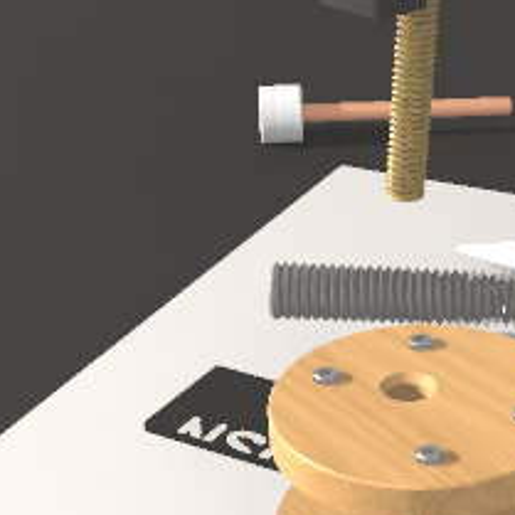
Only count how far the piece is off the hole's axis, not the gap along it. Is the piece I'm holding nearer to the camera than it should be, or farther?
It's nearer than it should be.
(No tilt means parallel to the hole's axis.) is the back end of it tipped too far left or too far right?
right
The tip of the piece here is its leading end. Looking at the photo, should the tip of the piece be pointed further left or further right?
It should be pointed further right.
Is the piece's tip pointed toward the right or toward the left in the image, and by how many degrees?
Toward the left, 5°
